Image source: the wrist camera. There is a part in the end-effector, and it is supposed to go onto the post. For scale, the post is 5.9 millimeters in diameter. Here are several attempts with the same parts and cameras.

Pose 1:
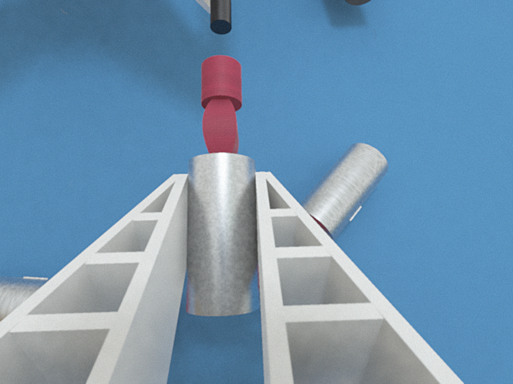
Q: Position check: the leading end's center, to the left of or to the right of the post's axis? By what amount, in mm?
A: 0.0 mm
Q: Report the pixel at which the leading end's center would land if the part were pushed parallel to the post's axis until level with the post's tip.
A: (221, 27)
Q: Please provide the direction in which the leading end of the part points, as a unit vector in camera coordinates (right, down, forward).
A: [-0.03, -0.98, 0.18]

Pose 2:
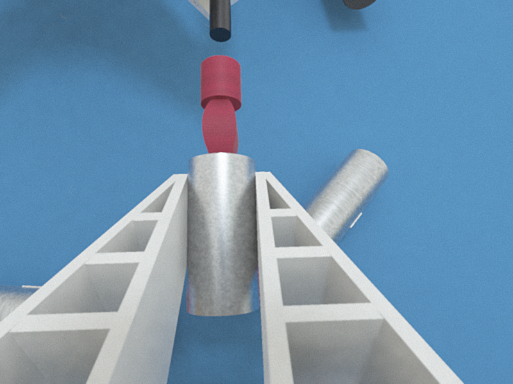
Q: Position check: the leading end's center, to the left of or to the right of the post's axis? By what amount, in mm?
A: 0.0 mm
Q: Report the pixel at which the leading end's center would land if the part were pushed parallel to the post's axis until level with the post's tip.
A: (220, 35)
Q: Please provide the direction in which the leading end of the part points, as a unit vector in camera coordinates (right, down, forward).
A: [-0.03, -0.98, 0.18]

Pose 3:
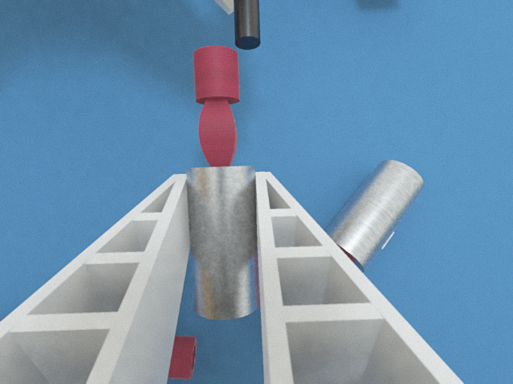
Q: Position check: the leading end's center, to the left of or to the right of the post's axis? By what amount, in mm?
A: left, 7.5 mm
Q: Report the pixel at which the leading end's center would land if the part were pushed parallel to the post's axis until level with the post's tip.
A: (215, 50)
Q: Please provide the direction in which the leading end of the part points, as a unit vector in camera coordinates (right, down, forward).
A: [-0.04, -1.00, -0.09]

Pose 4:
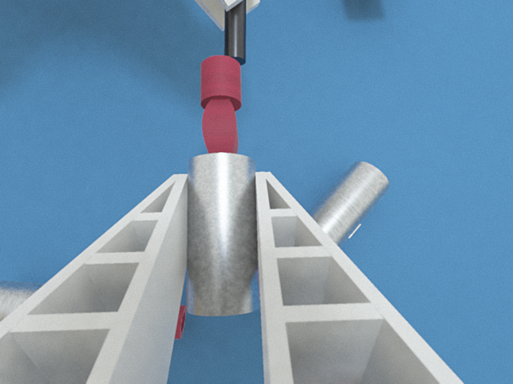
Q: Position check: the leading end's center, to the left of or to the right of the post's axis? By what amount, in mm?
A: left, 3.8 mm
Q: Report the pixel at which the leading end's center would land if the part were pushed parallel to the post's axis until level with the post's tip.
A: (220, 58)
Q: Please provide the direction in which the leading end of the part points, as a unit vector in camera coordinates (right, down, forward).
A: [-0.03, -0.98, 0.18]

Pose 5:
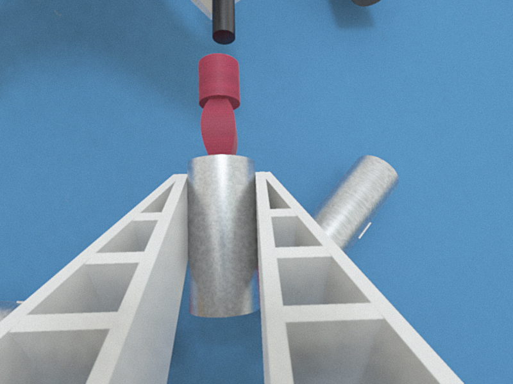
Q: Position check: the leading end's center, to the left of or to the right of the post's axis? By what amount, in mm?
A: left, 1.4 mm
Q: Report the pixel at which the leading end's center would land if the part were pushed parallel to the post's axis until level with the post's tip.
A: (218, 45)
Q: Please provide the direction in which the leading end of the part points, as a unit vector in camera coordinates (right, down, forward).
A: [-0.04, -0.99, 0.14]

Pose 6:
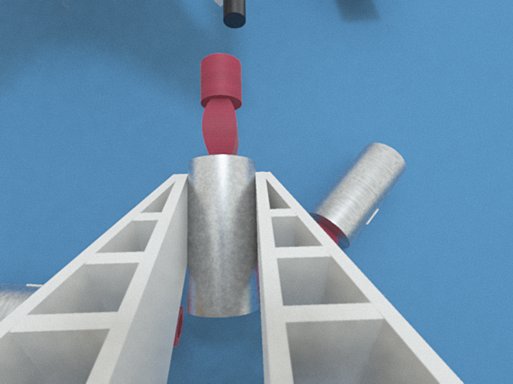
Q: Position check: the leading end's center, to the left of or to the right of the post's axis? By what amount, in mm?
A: left, 3.7 mm
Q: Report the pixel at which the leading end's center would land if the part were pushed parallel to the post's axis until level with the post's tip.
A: (220, 29)
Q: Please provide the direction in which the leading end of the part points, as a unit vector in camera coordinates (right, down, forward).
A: [-0.03, -0.99, 0.14]

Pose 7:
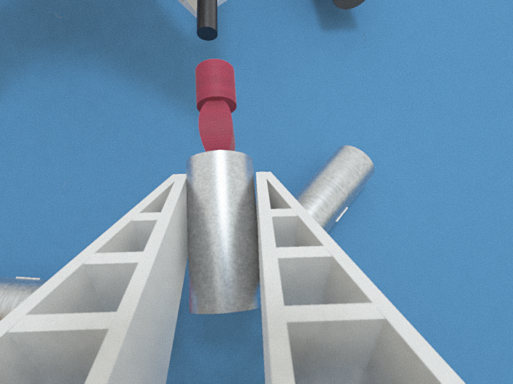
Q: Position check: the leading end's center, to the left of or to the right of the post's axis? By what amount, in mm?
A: right, 2.0 mm
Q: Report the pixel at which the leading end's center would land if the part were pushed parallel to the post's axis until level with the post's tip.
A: (214, 32)
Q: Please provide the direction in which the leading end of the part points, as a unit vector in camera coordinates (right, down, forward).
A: [-0.08, -0.97, 0.24]

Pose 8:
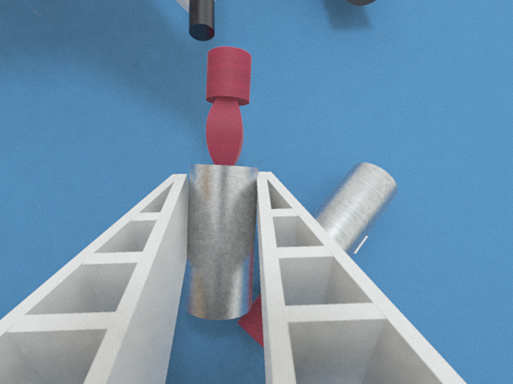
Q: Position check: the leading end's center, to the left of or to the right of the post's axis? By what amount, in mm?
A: right, 6.5 mm
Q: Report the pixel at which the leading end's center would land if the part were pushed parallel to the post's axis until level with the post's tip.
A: (229, 42)
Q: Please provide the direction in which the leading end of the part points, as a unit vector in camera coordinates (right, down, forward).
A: [0.05, -1.00, -0.06]
